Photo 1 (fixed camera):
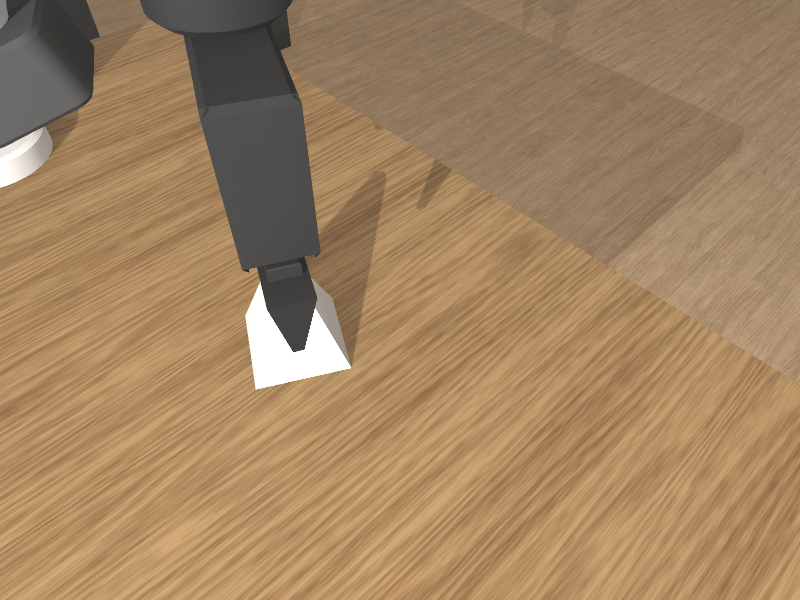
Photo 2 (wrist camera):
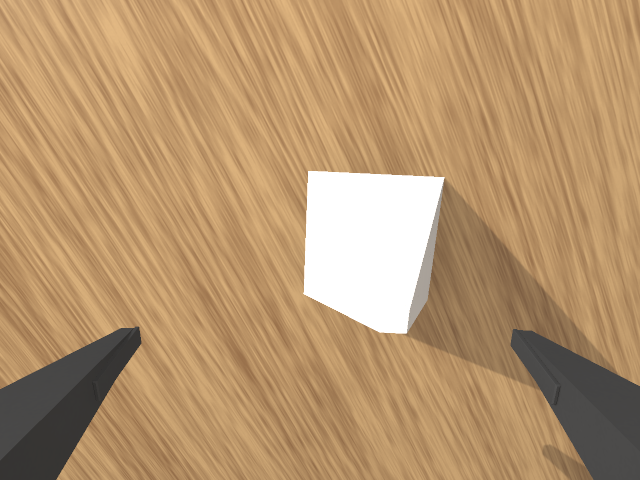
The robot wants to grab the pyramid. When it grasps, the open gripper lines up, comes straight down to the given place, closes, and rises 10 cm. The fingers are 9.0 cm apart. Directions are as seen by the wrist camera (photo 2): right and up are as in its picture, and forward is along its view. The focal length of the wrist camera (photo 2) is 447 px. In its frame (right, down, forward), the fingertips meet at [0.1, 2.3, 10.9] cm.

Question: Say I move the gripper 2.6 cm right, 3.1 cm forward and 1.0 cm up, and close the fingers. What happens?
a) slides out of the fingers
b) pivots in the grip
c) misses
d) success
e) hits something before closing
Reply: d
